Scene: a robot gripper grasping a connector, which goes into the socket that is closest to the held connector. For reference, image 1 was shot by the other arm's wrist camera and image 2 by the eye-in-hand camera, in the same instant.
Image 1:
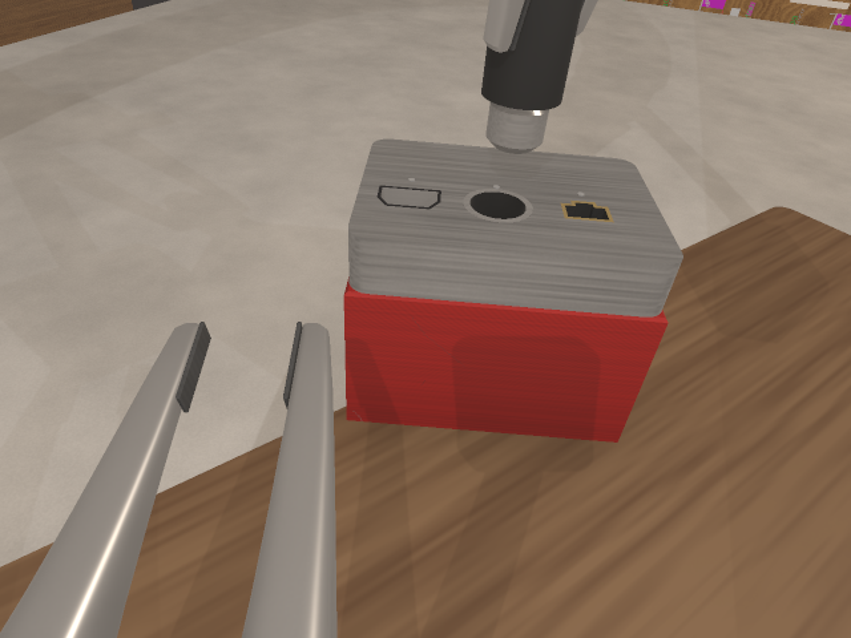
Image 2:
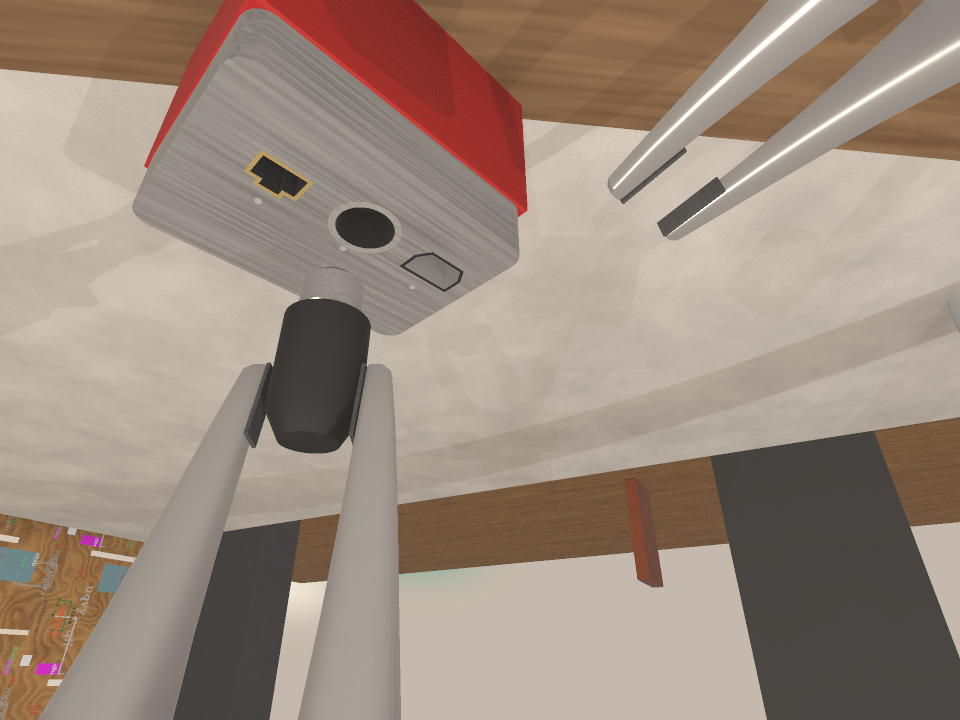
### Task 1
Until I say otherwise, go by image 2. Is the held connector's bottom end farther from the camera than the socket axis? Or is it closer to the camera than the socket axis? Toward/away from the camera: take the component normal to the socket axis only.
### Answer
Farther

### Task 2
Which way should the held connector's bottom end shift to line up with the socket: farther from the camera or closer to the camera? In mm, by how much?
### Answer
Closer, 5.7 mm
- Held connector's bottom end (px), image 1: (512, 145)
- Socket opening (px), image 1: (498, 205)
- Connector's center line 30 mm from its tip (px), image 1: (532, 31)
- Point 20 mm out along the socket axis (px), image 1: (508, 138)
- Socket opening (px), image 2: (365, 228)
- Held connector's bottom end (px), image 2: (335, 279)
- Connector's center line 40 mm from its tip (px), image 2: (313, 415)
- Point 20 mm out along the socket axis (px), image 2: (357, 286)
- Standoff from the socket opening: 14.9 mm
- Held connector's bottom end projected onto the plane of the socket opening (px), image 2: (341, 238)
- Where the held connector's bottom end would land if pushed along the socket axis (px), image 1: (504, 193)

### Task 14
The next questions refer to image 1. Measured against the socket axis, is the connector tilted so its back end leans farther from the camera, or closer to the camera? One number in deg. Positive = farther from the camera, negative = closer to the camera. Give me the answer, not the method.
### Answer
0
